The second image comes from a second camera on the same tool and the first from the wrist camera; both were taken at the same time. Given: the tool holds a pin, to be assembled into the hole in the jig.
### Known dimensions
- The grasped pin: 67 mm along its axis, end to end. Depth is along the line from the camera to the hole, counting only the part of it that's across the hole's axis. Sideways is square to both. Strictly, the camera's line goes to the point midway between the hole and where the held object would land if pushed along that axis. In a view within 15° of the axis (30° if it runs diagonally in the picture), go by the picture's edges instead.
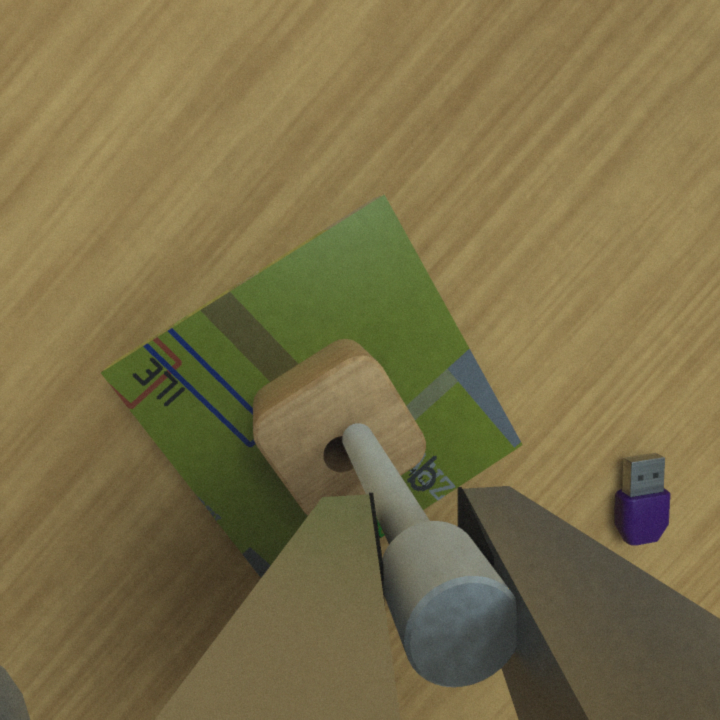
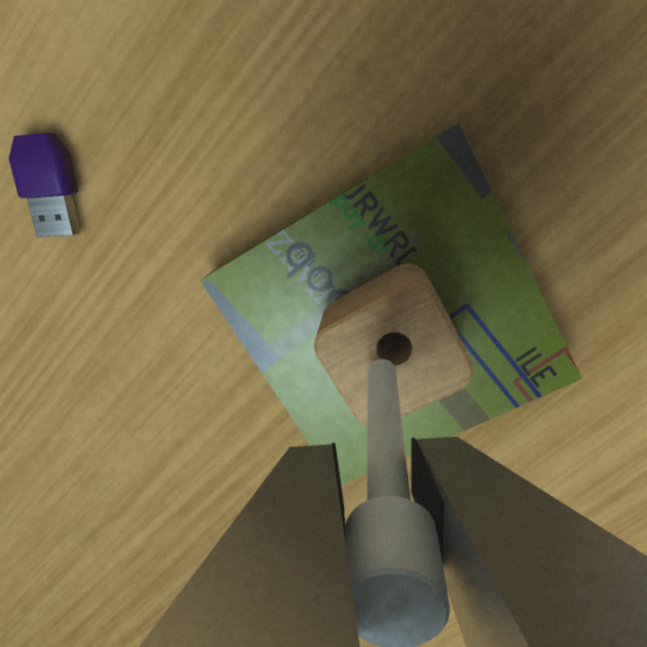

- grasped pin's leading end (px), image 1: (357, 438)
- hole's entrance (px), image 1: (342, 454)
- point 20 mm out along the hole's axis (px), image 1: (358, 491)
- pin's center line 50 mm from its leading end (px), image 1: (421, 553)
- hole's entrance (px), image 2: (394, 349)
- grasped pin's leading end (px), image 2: (381, 371)
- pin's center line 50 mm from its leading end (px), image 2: (389, 514)
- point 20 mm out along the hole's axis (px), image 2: (397, 384)
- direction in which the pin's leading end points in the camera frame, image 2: [0.09, -0.36, 0.93]
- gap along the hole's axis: 3.3 mm
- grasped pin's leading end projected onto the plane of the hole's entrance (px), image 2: (381, 366)
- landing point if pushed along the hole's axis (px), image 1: (354, 433)
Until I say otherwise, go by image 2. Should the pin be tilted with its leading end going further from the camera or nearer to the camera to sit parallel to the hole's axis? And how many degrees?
further, 1.5°
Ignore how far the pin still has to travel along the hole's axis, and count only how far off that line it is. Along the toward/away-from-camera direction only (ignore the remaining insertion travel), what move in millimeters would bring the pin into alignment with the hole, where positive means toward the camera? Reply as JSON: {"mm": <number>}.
{"mm": 4.4}
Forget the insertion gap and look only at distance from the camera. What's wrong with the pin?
Too far from the camera.
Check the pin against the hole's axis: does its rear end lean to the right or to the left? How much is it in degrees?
right, 0.4°
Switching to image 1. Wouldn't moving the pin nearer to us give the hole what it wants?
No
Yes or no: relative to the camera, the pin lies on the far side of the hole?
No
